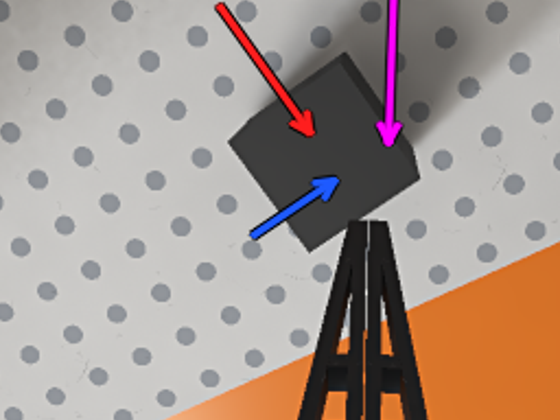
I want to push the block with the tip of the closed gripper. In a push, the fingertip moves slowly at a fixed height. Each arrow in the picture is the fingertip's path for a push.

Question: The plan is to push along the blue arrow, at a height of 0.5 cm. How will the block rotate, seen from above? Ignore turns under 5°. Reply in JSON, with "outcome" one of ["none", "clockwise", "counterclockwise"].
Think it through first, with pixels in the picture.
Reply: The push goes from (253, 235) to (334, 180).
In the picture, it goes mostly right.
The center of mass is at (328, 145). Projected to the push's height, it's at (331, 135).
The push's line passes below the center of mass.
Pushing right, below the center of mass, turns it counterclockwise.
Answer: {"outcome": "counterclockwise"}
